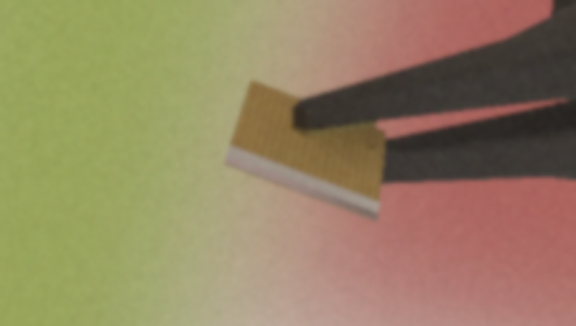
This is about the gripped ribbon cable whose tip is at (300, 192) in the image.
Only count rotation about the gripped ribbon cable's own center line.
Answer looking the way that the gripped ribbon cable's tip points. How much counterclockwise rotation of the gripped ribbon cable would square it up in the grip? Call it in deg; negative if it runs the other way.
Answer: -18
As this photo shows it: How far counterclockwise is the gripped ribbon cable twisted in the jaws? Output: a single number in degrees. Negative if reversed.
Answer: -18
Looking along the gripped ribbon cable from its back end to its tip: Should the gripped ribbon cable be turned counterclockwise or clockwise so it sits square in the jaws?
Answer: clockwise
